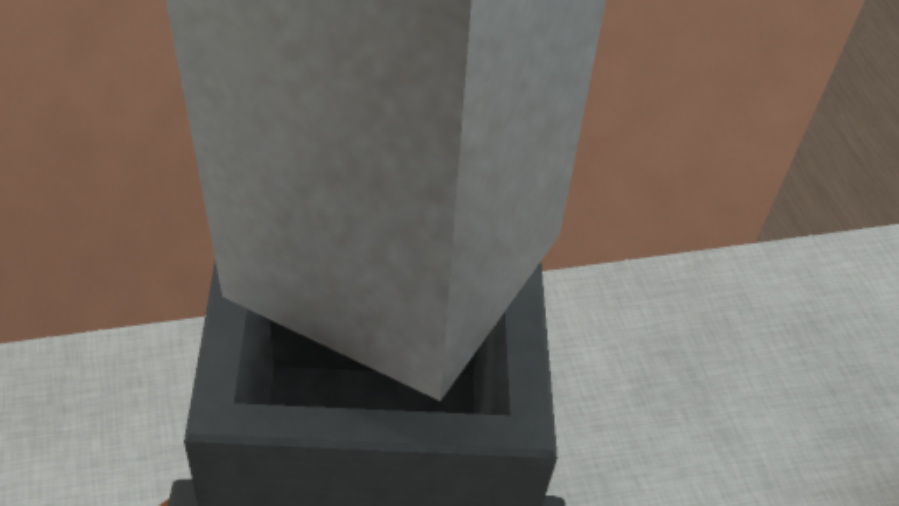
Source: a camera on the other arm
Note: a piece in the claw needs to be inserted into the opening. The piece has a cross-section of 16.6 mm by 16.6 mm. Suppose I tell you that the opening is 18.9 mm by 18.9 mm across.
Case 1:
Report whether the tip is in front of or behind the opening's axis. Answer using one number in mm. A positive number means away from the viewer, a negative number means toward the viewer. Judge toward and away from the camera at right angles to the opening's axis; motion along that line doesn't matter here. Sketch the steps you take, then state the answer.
Tip at x=393, y=265, opening at x=376, y=306
Gap along the axis ≈ 6.1 mm
Pushed straight in, it lands at x=390, y=325
Its miss has a component of 18.4 px toward the viewer
Scale that way ≈ 10.34 px/mm
Offset = 18.4 / 10.34 = 1.8 mm
=> -1.8
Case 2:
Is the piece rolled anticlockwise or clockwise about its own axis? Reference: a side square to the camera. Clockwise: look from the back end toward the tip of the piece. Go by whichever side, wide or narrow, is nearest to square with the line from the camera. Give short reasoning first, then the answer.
Across its tip, its midline runs from x=292, y=220 to x=503, y=313
Square to the camera, that would run from x=271, y=264 to x=517, y=265
So it's rolled about 31° clockwise
=> clockwise
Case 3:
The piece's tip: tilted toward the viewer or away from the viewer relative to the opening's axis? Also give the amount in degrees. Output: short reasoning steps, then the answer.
Tip at x=393, y=265
10 mm back along its center line: x=395, y=146
If it were straight, that would be at x=401, y=145
The difference has a component of 0.9 px toward the viewer
At about 11.1 px/mm, that's 0.9 / 11.1 = 0.1 mm
Its back end leans asin(0.1 / 10) = 1° that way, so its tip points away from the viewer
=> away, 1°
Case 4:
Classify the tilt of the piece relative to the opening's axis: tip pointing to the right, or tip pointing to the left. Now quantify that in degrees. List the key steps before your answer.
Tip at x=393, y=265
10 mm back along its center line: x=395, y=146
If it were straight, that would be at x=401, y=145
The difference has a component of 6.0 px to the left
At about 16.87 px/mm, that's 6.0 / 16.87 = 0.4 mm
Its back end leans asin(0.4 / 10) = 2° that way, so its tip points to the right
=> right, 2°
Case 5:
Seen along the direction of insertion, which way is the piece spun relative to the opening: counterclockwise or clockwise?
It's spun clockwise.
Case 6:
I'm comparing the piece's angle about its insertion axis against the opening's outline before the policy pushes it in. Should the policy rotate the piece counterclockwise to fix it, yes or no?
Yes.
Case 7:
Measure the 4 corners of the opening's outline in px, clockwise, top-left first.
x=260, y=211, x=500, y=221, x=510, y=415, x=233, y=403
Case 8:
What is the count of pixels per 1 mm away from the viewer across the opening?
10.2
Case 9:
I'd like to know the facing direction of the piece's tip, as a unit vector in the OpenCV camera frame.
[0.03, 0.56, 0.83]
